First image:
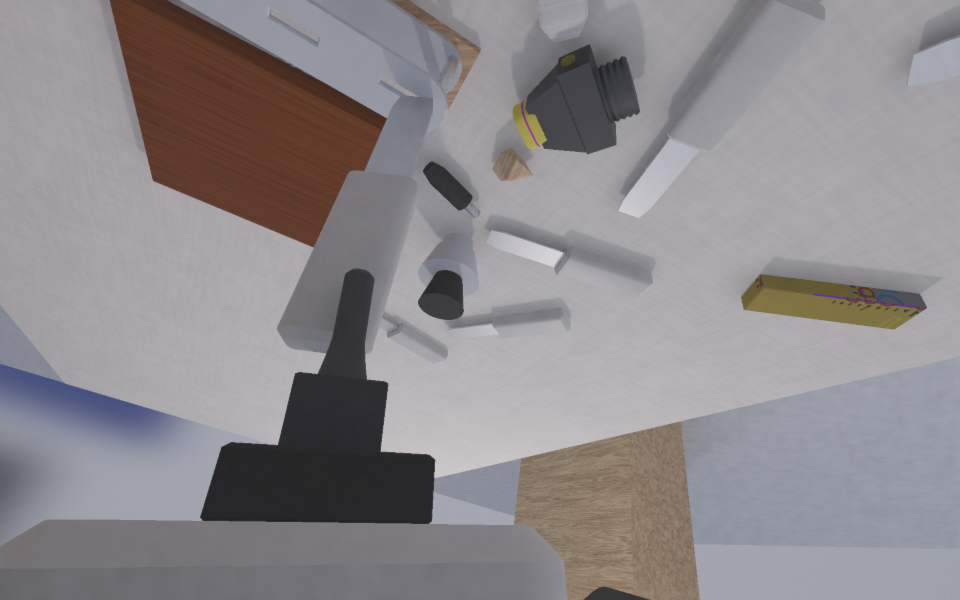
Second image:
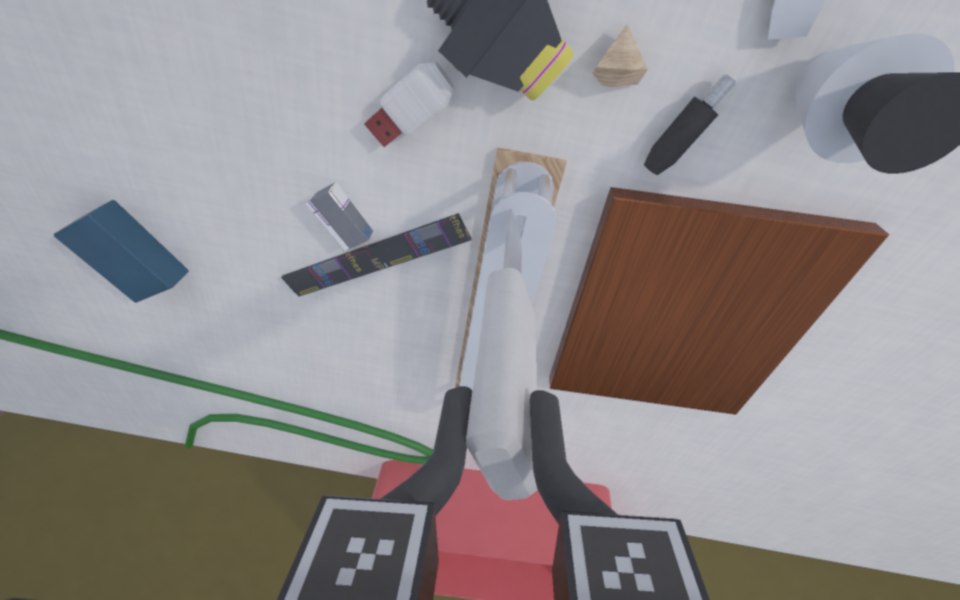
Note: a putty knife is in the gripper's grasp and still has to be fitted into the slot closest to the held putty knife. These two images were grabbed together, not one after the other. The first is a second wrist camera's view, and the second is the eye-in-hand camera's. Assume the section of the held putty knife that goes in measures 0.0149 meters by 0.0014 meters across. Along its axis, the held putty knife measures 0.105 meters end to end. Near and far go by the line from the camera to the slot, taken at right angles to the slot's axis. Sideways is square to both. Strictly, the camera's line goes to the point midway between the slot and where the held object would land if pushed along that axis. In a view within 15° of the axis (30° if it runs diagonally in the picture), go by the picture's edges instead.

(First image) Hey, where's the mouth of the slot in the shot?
[401, 91]
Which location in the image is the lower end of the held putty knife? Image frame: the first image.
[417, 97]
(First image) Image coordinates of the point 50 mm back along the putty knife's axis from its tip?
[383, 187]
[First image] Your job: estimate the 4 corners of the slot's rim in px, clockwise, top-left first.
[381, 75], [423, 100], [420, 107], [379, 82]
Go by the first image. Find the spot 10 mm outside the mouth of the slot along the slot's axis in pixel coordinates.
[393, 106]
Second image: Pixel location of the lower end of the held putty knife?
[515, 222]
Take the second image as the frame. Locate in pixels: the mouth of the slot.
[516, 235]
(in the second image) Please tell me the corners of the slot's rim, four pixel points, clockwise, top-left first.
[516, 216], [525, 217], [516, 253], [508, 252]
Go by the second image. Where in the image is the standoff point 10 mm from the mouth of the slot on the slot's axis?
[515, 249]
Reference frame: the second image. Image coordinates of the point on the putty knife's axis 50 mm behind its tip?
[511, 301]
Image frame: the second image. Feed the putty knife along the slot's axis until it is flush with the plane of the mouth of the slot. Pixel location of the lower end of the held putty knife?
[515, 221]
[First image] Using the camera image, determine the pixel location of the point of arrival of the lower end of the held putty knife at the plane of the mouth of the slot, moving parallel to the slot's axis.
[417, 96]
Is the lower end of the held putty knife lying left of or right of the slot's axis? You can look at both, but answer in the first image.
Right
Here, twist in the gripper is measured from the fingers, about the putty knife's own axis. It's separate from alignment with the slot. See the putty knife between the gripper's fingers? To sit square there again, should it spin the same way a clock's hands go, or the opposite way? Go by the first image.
It should spin the same way as a clock's hands, by 18°.
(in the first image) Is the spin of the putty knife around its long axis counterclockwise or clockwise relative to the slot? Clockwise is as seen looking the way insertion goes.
Counterclockwise
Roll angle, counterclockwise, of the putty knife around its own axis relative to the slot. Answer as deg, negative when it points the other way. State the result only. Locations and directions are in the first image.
27
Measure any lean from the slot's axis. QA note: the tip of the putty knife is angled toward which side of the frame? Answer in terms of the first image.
Left
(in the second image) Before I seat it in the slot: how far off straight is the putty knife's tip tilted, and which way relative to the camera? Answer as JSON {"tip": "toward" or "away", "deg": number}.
{"tip": "away", "deg": 3}
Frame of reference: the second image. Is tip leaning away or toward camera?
away
